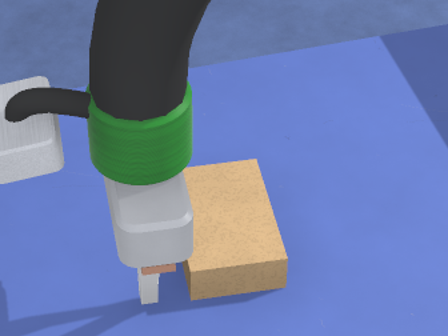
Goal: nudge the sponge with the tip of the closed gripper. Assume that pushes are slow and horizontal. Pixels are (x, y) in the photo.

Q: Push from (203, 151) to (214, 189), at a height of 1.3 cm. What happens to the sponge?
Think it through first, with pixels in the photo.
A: In the photo, it goes mostly down.
The center of mass is at (224, 227).
The push's line passes through the center of mass.
Pushing down, through the center of mass, slides it with almost no turn.
Answer: It slides along with almost no turn.
